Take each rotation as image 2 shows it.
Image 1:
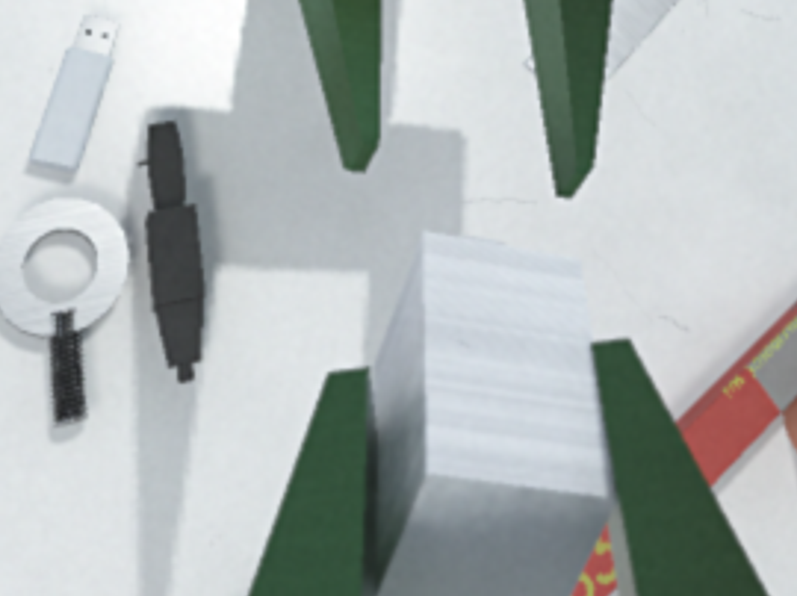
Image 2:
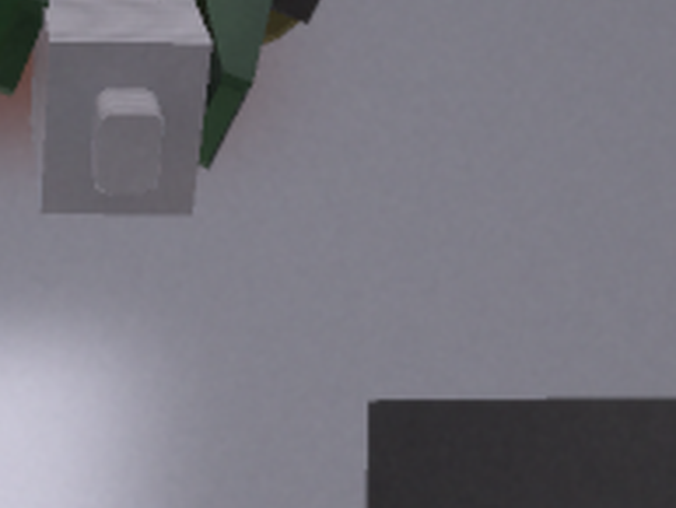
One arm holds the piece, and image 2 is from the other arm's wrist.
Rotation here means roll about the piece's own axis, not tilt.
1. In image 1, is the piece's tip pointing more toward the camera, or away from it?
away

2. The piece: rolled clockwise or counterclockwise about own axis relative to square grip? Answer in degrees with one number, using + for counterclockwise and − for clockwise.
20

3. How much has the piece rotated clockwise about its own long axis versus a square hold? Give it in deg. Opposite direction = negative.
-20
